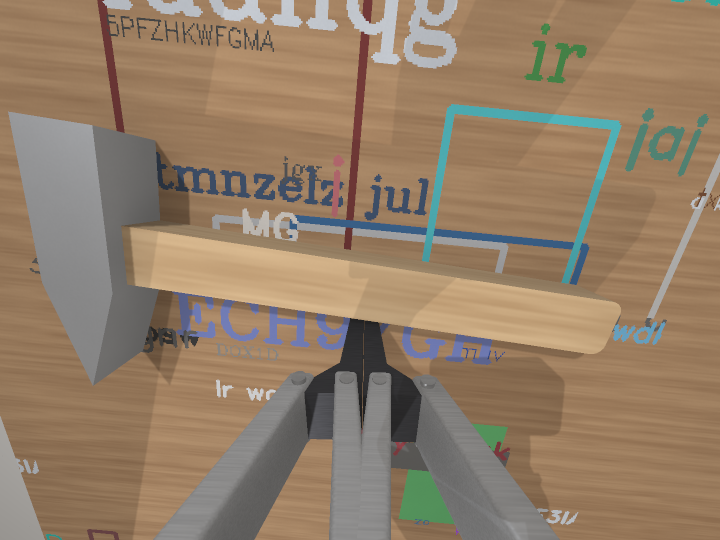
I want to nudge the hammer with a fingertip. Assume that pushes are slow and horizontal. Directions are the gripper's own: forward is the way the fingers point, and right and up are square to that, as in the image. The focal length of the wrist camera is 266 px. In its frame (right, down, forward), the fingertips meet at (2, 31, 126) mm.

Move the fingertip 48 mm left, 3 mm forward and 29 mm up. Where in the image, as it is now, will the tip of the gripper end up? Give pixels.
(256, 274)

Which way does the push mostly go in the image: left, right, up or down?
left

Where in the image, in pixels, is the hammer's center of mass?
(136, 244)

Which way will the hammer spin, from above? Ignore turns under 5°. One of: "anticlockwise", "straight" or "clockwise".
anticlockwise
